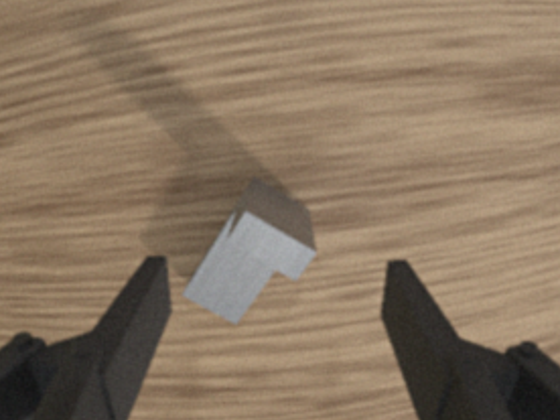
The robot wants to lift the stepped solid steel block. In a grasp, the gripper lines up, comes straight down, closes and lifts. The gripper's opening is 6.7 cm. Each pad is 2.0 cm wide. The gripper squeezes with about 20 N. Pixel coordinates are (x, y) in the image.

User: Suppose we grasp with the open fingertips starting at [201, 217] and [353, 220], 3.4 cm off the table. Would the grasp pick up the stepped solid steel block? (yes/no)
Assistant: yes
